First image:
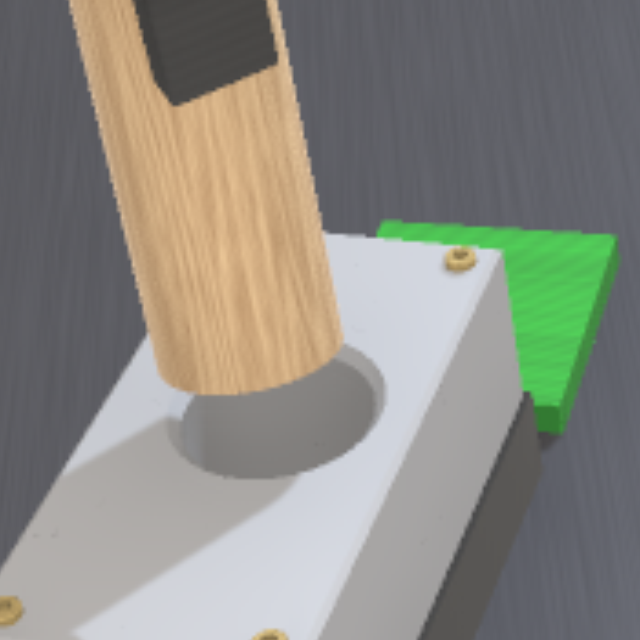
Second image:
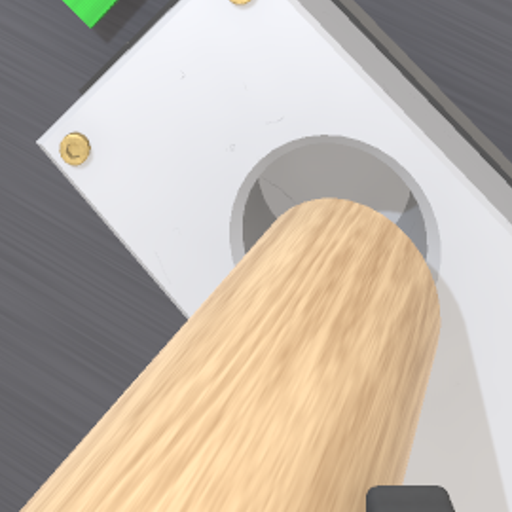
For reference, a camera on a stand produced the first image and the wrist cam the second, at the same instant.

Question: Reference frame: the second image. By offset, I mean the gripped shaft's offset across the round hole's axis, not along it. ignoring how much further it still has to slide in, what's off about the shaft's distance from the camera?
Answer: it's too far

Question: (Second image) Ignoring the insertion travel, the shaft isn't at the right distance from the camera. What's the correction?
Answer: Bring it closer to the camera.

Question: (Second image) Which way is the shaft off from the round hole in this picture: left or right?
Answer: right

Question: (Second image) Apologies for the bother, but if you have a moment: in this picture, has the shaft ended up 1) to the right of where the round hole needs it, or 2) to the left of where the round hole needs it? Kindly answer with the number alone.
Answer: 1

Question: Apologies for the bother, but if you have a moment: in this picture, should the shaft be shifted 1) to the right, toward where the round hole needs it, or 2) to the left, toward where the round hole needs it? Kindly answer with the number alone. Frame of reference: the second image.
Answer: 2

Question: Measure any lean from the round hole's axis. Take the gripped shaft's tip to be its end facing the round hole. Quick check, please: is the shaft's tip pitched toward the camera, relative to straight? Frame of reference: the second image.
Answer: No

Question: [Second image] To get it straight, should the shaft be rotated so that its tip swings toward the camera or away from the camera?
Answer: Toward the camera

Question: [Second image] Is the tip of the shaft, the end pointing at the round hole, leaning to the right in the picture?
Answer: Yes

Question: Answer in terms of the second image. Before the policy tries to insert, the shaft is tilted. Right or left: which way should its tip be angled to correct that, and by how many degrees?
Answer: Left, 12.5 degrees
